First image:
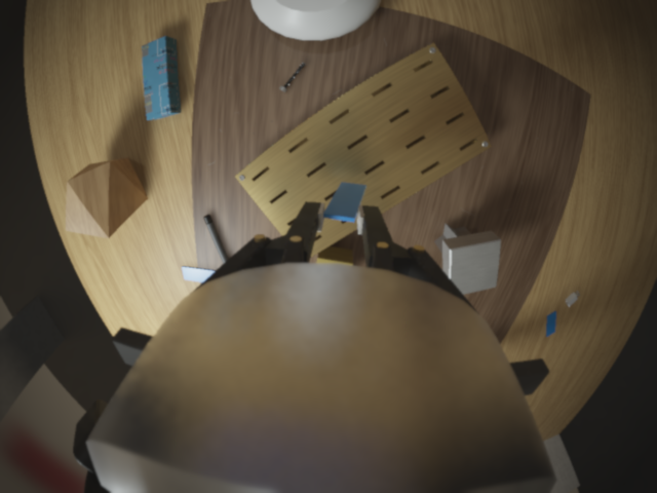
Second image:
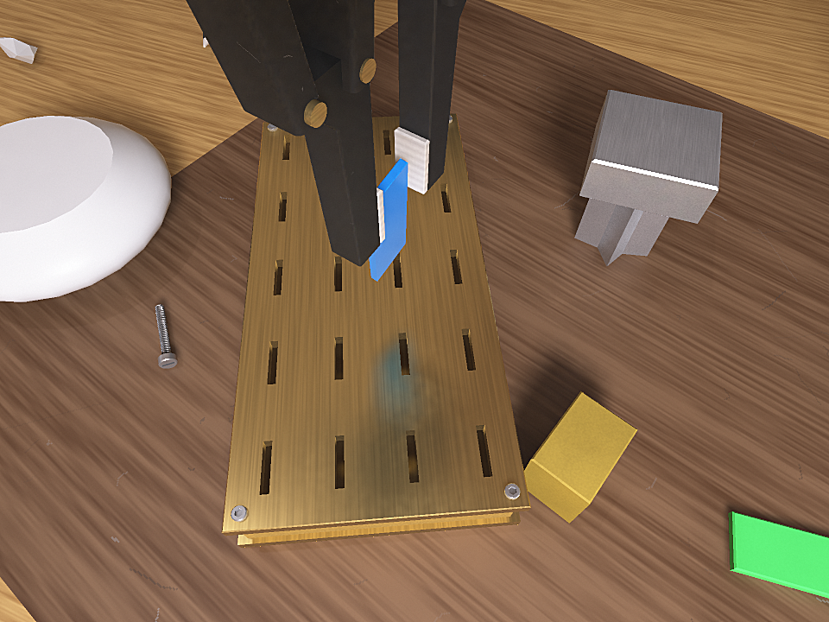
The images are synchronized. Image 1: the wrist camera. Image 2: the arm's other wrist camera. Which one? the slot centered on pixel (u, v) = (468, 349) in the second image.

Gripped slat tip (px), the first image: (353, 185)
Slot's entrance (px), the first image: (350, 217)
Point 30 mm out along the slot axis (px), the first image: (351, 230)
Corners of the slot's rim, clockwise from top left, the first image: (340, 221), (358, 210), (360, 213), (342, 224)
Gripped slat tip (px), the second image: (388, 260)
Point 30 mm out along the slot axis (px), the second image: (476, 307)
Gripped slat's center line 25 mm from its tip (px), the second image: (387, 228)
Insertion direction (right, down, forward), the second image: [-0.01, 0.55, 0.84]
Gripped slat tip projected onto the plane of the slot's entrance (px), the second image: (390, 308)
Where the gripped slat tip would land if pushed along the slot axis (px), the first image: (352, 176)
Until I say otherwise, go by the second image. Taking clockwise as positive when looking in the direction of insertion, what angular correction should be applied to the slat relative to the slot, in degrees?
-38°
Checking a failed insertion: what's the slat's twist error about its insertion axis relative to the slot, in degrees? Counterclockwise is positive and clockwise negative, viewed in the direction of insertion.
-38°
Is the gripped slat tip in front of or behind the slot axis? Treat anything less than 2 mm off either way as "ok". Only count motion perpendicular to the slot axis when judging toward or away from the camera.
Behind
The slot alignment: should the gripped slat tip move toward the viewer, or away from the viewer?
Toward
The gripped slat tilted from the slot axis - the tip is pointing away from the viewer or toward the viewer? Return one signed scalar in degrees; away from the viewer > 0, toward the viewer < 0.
14
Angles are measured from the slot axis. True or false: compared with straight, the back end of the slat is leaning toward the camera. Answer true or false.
true
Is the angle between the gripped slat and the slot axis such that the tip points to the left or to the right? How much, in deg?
2 deg left
